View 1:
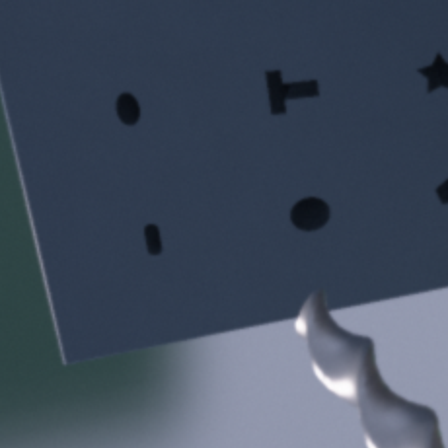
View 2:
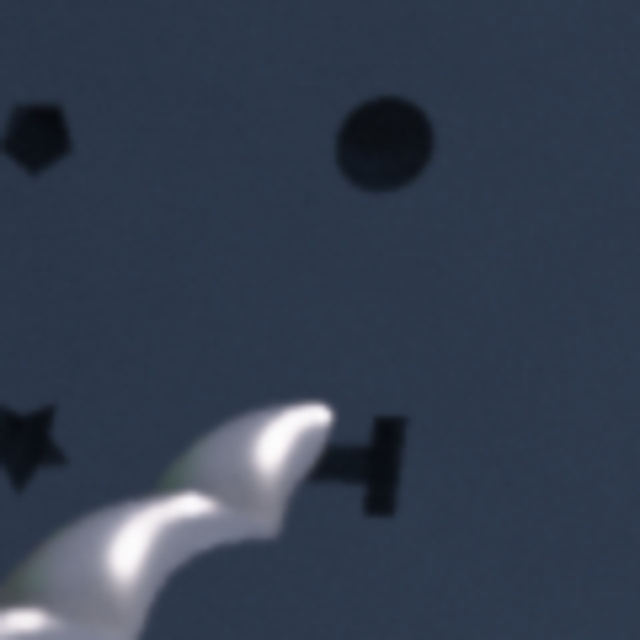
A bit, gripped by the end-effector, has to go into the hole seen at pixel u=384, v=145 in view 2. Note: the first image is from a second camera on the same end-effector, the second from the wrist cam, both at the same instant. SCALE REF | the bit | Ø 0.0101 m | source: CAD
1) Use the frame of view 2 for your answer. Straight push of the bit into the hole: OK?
No. Tilt the bit's back end 22° right and 3° toward the top of the picture, pivoting on its leading end. Shift the bit 6.7 mm right and 13.5 mm toward the top of the picture. Then slide it straight in.
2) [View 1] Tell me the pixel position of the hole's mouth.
[310, 214]
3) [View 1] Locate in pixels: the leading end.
[311, 313]
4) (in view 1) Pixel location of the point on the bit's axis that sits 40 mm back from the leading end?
[393, 418]
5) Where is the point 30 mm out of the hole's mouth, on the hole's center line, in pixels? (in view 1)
[300, 269]
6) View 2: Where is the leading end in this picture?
[289, 451]
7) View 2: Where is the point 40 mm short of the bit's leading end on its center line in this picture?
[61, 612]
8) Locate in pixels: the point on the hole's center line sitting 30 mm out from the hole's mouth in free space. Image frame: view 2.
[388, 198]
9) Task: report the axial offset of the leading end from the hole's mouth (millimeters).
72.2 mm
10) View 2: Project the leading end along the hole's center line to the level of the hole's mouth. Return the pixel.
[305, 262]
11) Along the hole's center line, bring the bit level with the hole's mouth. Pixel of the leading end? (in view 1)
[331, 167]
